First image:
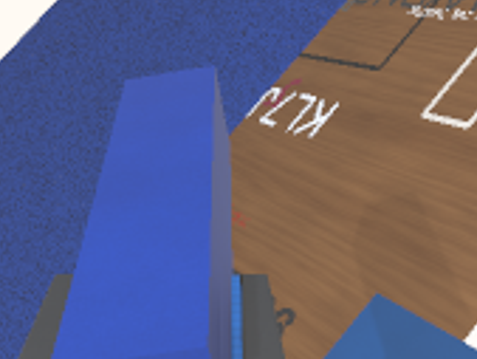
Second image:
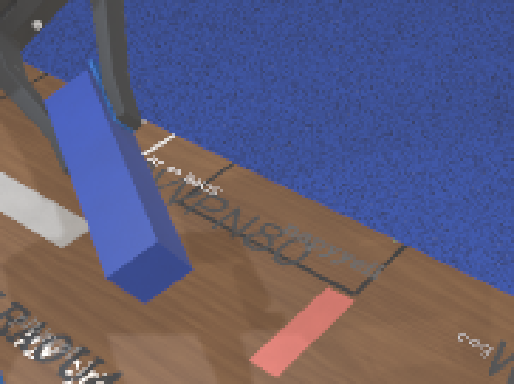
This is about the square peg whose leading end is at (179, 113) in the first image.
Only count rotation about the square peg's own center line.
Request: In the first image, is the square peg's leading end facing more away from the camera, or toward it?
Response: away
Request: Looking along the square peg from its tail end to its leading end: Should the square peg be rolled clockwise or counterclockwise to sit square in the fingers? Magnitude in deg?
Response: clockwise, 9.9°
